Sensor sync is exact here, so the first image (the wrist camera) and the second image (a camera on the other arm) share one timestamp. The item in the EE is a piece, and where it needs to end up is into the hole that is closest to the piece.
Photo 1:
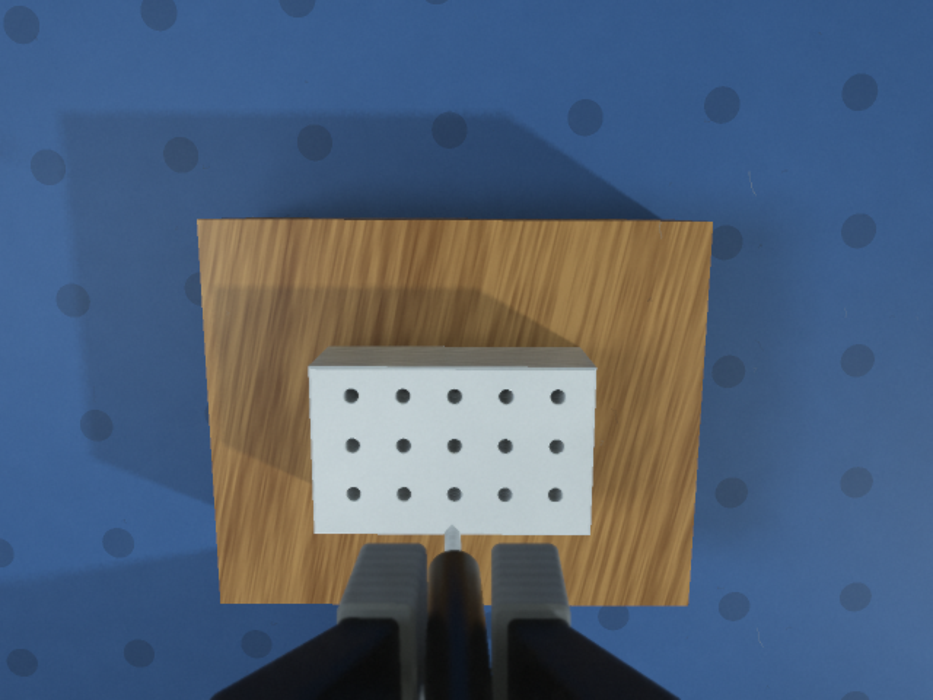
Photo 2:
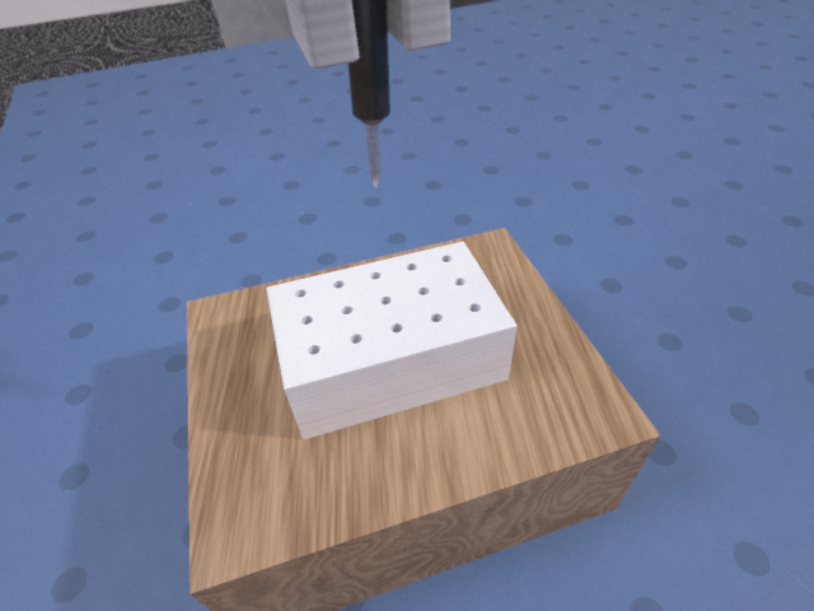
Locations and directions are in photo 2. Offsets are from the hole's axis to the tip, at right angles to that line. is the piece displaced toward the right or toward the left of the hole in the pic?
toward the right
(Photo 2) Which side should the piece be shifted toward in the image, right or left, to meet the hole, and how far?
Left, 1 mm
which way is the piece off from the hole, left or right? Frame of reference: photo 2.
right
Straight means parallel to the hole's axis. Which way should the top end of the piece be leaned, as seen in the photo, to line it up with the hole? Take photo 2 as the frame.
Left
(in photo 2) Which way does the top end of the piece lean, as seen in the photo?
Right
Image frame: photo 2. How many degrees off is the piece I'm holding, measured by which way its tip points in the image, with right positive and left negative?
-2°
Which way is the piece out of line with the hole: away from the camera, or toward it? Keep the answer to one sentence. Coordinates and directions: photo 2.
It is out of line toward the camera.
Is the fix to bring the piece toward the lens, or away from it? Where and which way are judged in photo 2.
Away from the lens, 2 mm.
